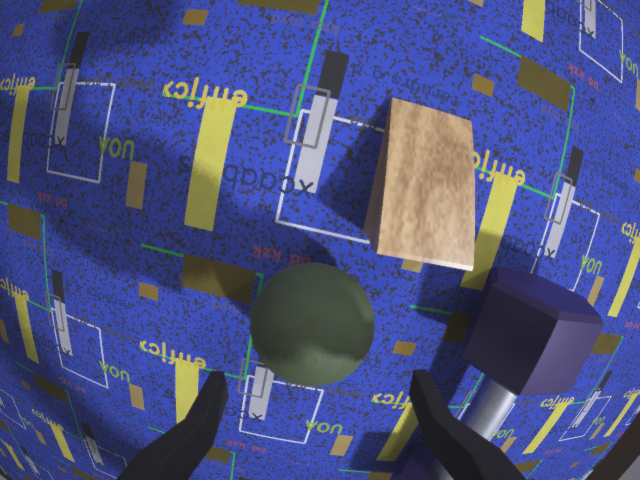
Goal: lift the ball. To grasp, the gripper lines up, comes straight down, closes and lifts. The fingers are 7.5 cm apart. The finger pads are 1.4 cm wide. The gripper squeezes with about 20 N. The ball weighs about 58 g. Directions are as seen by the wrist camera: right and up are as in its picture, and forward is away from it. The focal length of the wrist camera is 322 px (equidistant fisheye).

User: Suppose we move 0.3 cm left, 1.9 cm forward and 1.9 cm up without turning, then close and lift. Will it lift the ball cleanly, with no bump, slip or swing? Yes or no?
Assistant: Yes

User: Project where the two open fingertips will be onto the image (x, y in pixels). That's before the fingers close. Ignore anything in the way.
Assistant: [229, 328] and [396, 327]

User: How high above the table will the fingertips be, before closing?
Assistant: 3.5 cm
